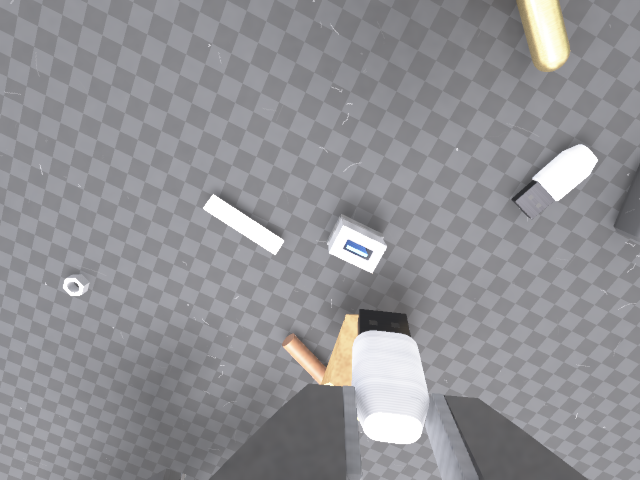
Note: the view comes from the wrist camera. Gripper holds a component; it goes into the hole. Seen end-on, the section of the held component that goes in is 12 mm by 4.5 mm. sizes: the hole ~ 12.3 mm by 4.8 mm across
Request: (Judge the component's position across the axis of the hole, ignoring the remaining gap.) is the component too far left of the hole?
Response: no
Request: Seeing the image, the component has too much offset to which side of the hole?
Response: The right
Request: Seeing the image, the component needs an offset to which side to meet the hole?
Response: The left
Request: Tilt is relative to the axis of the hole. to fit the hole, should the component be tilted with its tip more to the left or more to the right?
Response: left
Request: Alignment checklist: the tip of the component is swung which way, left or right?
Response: right
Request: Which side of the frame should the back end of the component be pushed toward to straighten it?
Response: Right
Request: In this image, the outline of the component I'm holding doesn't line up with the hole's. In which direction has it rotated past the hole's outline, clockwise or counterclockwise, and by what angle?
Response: Counterclockwise, 22°.
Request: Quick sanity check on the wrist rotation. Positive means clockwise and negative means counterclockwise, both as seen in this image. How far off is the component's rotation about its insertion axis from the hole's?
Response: -22°
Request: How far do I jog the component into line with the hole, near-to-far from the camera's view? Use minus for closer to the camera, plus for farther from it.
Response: +0.8 mm
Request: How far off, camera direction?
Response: 0.8 mm too close to the camera.
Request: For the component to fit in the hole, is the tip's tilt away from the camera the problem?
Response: No
